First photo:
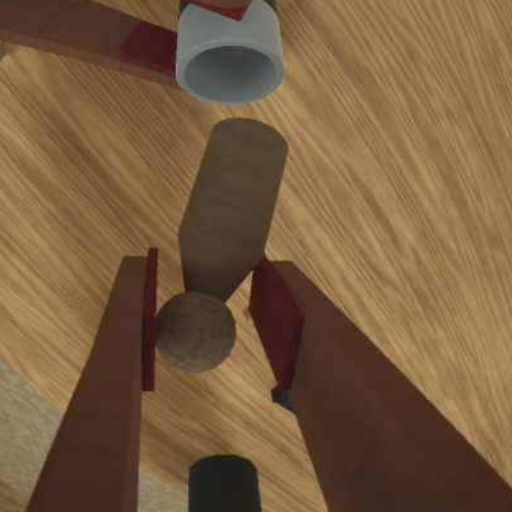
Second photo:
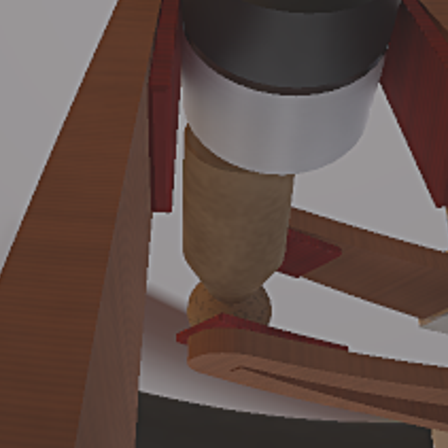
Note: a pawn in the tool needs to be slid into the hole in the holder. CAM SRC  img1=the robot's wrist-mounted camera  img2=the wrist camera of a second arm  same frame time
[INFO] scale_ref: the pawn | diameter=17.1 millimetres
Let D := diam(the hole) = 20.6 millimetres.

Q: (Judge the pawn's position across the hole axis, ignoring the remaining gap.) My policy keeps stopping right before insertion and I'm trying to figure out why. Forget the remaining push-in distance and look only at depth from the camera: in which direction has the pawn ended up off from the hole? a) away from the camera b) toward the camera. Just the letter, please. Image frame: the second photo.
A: a
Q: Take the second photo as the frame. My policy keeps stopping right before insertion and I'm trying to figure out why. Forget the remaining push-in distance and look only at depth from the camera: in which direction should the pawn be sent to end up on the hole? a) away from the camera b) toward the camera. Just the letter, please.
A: b
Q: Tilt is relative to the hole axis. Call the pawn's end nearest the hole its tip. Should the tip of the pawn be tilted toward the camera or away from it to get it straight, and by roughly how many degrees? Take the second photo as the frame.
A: Toward the camera, 16°
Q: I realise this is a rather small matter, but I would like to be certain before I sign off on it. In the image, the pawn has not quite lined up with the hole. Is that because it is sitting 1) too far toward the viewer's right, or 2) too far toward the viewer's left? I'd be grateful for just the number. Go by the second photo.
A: 2
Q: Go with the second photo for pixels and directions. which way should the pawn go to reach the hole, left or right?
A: right
